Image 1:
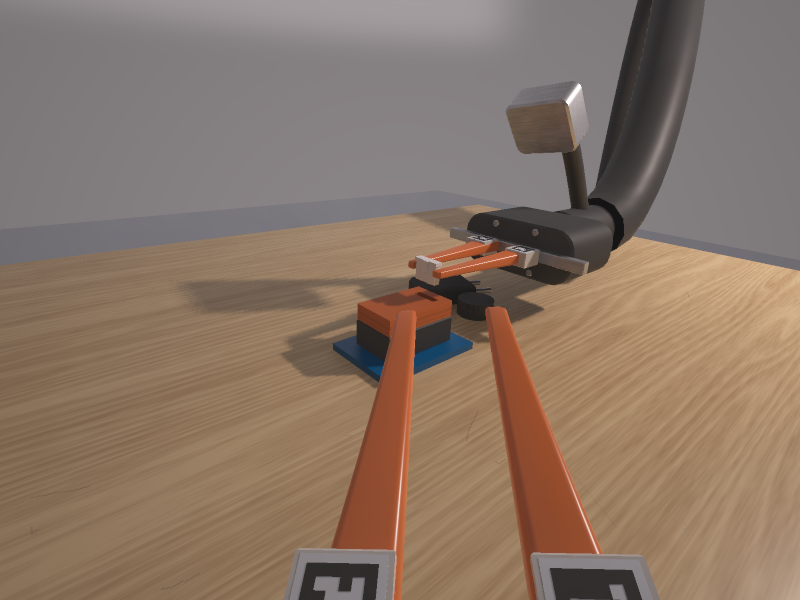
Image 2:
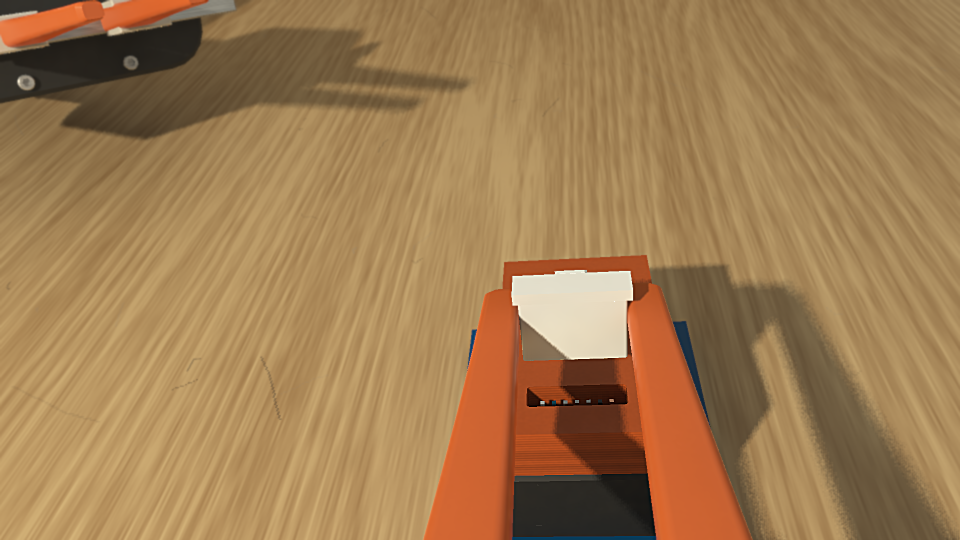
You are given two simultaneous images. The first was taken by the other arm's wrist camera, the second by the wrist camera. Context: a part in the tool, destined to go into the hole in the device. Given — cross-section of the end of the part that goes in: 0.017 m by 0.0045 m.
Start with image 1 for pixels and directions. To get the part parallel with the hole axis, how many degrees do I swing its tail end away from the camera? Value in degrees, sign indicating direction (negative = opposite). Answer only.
0
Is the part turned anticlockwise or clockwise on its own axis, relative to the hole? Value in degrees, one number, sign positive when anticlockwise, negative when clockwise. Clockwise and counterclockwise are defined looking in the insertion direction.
0
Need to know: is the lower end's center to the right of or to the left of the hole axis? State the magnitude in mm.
0 mm
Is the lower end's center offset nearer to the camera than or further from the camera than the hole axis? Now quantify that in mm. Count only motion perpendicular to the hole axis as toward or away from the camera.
0 mm
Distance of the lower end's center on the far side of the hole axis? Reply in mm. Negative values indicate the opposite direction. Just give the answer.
0
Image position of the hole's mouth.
(426, 296)
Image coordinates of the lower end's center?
(427, 281)
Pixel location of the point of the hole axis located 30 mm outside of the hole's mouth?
(429, 250)
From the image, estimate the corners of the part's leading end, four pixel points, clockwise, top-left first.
(415, 278), (420, 277), (439, 284), (434, 286)
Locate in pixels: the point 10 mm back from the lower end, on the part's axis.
(428, 266)
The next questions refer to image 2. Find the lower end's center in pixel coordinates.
(574, 351)
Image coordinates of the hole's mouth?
(576, 395)
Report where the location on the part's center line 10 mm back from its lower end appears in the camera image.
(572, 304)
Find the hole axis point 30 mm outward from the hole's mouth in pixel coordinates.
(569, 253)
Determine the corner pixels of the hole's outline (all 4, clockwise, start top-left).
(526, 386), (626, 383), (628, 404), (526, 407)
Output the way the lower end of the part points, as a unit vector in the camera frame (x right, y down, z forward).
[0.11, 0.81, 0.58]
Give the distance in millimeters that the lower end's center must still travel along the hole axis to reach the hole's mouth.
10 mm
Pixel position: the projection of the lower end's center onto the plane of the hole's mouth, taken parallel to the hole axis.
(576, 395)
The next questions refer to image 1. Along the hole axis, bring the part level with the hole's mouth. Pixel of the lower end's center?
(426, 296)
